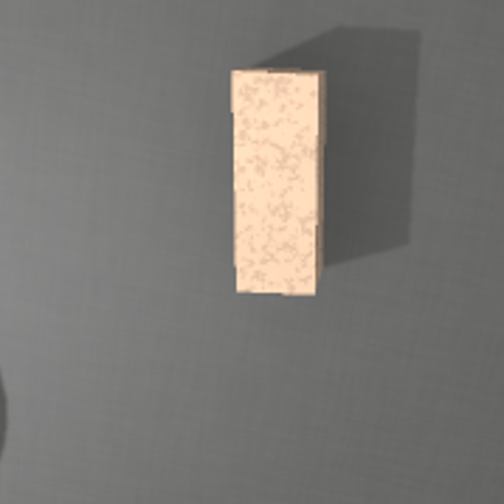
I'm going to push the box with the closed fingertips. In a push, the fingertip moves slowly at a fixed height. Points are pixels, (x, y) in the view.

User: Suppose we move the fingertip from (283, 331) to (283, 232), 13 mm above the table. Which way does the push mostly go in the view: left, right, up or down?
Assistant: up

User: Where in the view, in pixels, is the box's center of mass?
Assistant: (281, 179)

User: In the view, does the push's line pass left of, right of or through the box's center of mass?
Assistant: Through it

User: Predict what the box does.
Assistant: It slides along with almost no turn.
